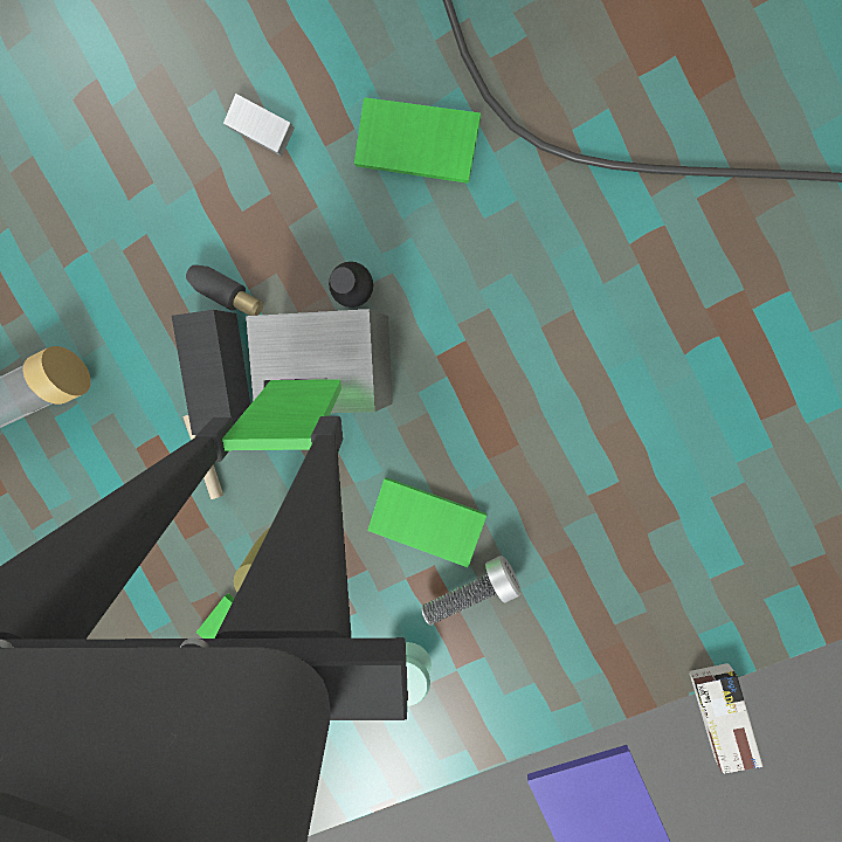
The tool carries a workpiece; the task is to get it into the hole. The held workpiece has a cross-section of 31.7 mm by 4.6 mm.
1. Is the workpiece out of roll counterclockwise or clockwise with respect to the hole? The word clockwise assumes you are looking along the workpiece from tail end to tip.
Clockwise
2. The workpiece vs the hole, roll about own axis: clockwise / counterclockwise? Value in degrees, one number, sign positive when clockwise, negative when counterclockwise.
3
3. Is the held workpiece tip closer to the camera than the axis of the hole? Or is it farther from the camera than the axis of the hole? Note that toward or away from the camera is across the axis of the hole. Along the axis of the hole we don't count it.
Closer
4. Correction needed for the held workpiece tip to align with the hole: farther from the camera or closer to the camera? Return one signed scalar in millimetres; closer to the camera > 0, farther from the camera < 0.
-10.0
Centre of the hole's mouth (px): [295, 384]
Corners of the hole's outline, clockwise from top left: [263, 380], [327, 377], [328, 388], [264, 390]
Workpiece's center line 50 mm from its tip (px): [276, 432]
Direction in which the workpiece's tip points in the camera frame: [0.01, -0.42, 0.91]
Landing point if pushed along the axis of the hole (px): [315, 383]
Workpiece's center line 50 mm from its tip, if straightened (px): [255, 391]
